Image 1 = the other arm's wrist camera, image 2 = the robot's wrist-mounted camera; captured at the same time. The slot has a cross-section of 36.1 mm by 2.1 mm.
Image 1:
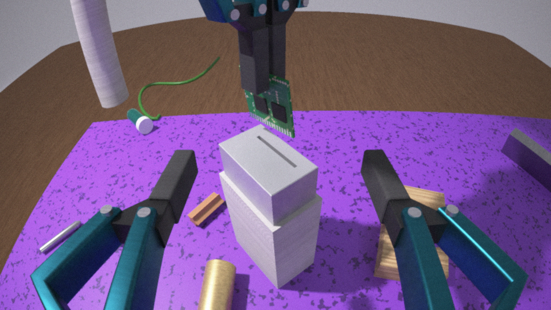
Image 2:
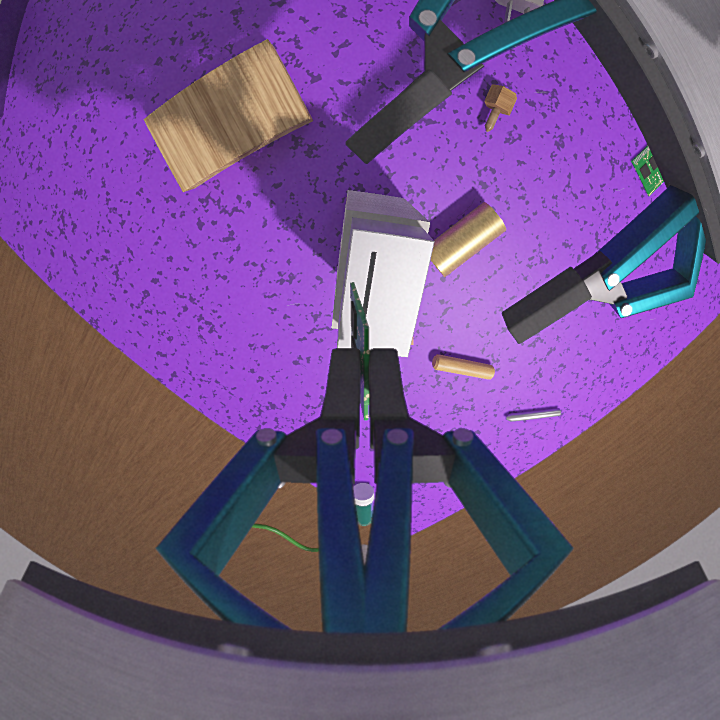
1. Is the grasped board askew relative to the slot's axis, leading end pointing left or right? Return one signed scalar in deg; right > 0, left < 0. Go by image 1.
+5

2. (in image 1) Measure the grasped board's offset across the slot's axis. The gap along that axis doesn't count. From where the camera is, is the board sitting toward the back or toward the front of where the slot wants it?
back

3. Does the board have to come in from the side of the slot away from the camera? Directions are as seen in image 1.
Yes

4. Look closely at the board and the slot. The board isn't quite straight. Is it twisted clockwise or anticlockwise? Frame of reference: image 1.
anticlockwise

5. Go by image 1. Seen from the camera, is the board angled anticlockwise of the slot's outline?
Yes

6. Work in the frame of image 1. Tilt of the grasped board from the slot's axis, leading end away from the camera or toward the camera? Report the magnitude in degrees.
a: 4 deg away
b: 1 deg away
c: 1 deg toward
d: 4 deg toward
a

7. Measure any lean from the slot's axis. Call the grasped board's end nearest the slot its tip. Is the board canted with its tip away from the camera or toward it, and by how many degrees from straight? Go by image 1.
Tip away from the camera, 4°
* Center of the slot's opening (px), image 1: (275, 150)
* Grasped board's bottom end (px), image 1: (271, 126)
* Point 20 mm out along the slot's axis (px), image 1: (274, 122)
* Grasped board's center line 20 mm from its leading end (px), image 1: (266, 98)
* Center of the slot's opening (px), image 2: (367, 293)
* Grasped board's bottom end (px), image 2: (352, 324)
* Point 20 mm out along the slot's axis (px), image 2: (369, 314)
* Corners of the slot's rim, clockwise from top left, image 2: (371, 251), (376, 252), (363, 332), (358, 332)
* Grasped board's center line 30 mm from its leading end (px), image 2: (363, 367)
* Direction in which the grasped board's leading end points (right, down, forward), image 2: [-0.15, -0.54, 0.83]
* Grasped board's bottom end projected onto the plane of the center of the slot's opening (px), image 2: (352, 313)
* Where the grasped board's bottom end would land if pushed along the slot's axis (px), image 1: (272, 139)

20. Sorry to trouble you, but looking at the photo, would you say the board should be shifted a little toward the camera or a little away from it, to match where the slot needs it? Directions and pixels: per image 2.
toward

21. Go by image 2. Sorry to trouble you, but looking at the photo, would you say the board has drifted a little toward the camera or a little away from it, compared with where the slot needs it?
away
